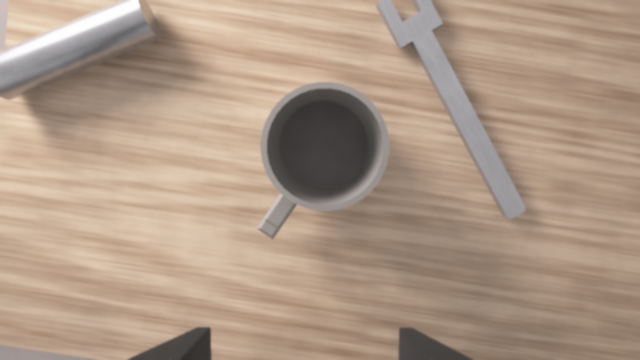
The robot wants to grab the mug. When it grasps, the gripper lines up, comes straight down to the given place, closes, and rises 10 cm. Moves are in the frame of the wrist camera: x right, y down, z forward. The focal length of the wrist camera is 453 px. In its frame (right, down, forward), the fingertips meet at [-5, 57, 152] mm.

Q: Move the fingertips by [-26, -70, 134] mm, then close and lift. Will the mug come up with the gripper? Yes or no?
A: Yes

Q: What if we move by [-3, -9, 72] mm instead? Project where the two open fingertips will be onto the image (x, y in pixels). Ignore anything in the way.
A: [239, 277] and [366, 277]

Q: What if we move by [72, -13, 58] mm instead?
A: [395, 275] and [531, 275]
